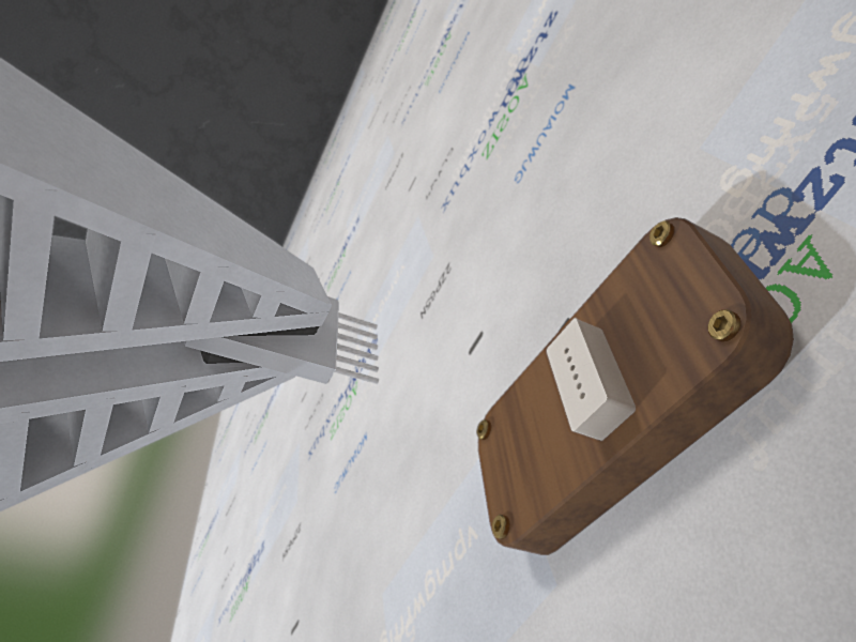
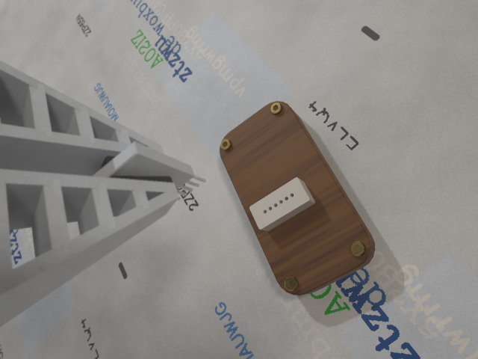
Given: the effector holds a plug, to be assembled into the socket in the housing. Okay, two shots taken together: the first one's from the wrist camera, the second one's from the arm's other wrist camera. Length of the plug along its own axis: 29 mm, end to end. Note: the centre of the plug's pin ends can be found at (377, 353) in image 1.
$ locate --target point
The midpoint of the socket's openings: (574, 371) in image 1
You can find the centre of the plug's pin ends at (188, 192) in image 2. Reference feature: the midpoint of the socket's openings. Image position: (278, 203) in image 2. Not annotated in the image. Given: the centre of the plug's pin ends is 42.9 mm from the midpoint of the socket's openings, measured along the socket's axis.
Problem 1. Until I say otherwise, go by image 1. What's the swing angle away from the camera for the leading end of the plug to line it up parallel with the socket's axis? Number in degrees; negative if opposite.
0
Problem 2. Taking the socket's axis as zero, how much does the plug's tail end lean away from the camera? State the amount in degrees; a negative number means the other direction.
0
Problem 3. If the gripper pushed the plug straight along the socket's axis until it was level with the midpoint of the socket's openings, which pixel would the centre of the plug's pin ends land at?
(580, 421)
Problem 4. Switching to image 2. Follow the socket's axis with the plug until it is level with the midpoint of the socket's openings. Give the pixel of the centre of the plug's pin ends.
(252, 212)
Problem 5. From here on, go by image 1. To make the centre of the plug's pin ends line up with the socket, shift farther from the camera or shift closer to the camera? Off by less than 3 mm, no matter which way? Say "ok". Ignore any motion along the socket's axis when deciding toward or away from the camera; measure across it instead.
farther
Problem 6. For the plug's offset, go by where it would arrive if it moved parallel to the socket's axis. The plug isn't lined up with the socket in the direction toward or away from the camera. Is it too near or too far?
Too near
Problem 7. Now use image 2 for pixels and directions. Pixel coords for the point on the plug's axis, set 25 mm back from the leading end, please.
(123, 170)
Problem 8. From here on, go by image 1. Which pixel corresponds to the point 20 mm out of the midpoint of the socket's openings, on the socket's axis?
(491, 341)
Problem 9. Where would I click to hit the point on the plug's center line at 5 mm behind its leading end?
(348, 344)
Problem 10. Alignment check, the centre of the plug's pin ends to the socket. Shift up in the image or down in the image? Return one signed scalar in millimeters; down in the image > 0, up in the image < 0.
-8.8
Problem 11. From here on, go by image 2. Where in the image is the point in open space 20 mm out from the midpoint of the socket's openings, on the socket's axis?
(255, 194)
